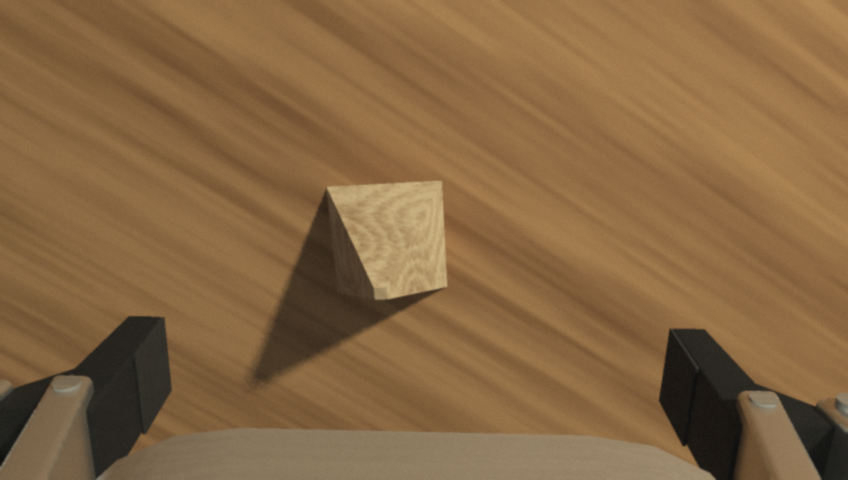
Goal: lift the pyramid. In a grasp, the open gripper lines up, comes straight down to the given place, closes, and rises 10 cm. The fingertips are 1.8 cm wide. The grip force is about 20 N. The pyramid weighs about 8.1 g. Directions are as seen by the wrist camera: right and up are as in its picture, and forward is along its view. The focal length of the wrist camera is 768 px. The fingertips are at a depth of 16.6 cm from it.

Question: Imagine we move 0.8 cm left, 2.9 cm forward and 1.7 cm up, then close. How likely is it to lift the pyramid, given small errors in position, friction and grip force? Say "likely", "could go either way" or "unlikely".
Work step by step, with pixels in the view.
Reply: Open fingertips: [175, 271] and [596, 281]
Their height above the table: 2.1 cm
Way in: clear.
The fingers overlap it by 1.7 cm from their tips.
Width at the pads: 1.5 cm
Once gripped, the pads press on it about 20° from head-on.
Weight: about 8.1 g
Center of mass: [386, 251], 0.1 cm horizontally from the middle of where it's gripped
The pads can hold that.
Answer: likely
